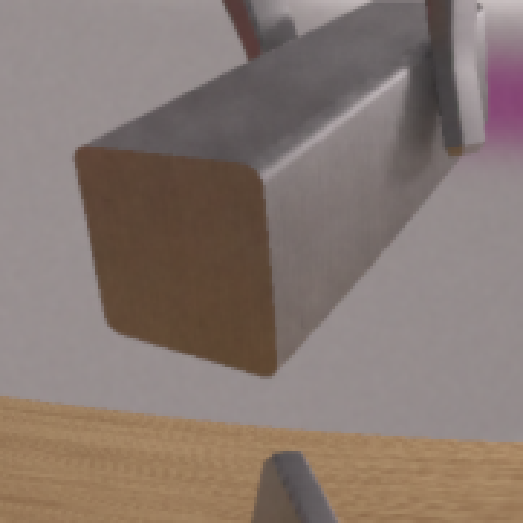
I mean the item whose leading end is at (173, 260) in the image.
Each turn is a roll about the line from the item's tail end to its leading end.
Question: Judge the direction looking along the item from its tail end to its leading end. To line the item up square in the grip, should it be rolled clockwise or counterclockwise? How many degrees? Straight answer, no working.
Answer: clockwise, 12°
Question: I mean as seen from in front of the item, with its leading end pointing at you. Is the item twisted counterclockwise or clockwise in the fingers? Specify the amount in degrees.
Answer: clockwise, 12°
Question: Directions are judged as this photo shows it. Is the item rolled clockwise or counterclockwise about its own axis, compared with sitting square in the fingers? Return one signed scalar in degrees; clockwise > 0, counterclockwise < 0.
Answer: 12
